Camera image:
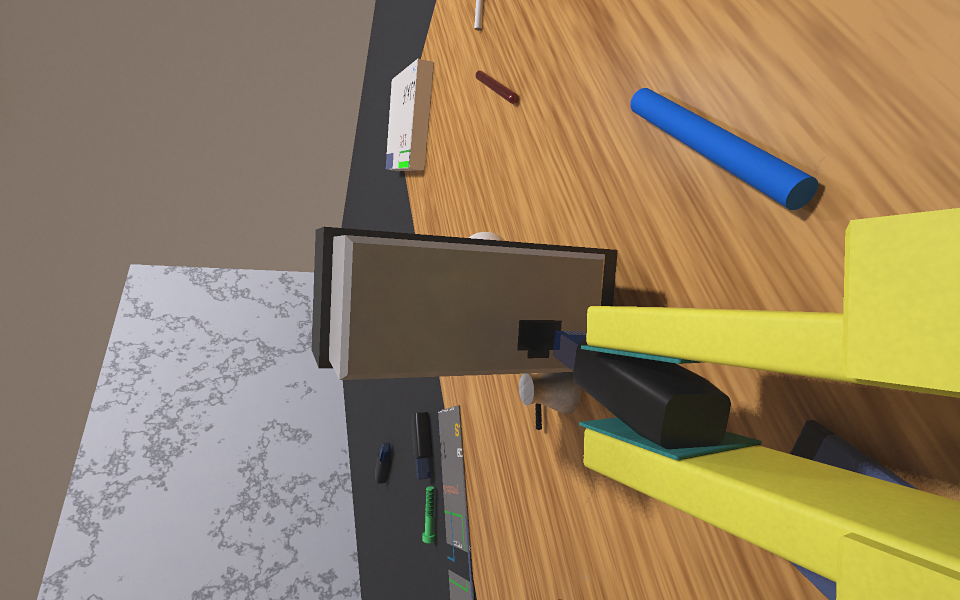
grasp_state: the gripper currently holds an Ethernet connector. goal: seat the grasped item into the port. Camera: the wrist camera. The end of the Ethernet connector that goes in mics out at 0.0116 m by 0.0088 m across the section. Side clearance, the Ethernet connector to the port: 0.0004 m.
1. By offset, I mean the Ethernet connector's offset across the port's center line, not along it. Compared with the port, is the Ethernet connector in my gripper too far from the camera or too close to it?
It's too far from the camera.
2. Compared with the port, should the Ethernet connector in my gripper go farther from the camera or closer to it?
It should go closer to the camera.
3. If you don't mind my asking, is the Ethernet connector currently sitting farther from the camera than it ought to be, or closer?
farther
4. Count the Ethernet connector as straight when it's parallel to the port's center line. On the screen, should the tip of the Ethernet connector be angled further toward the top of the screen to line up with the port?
No
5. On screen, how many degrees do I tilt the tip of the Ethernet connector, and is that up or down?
7.8°, down
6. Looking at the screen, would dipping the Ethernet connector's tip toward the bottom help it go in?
Yes
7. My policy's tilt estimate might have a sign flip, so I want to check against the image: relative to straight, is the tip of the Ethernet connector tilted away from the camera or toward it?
The tip is tilted away from the camera.
